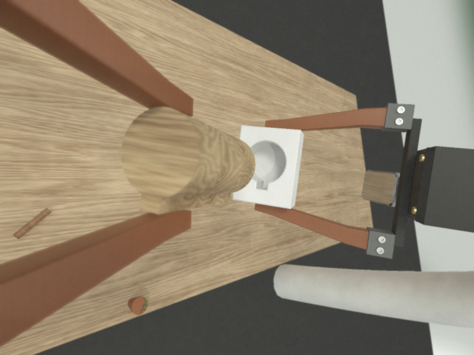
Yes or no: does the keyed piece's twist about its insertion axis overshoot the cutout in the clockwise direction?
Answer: Yes

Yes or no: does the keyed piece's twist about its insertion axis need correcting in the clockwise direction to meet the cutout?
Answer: No

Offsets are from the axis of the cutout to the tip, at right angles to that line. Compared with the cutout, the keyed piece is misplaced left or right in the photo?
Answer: Left

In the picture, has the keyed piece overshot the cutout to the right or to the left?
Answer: It has overshot to the left.

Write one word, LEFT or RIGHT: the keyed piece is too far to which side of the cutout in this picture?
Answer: LEFT

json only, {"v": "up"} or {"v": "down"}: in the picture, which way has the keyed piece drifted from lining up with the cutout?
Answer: {"v": "down"}

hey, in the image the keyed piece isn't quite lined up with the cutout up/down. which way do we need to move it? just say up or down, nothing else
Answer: up

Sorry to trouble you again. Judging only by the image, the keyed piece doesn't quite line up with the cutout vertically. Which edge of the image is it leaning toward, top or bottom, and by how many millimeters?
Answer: Bottom, 4.2 mm

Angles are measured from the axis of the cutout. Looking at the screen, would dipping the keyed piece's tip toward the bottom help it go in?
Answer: No
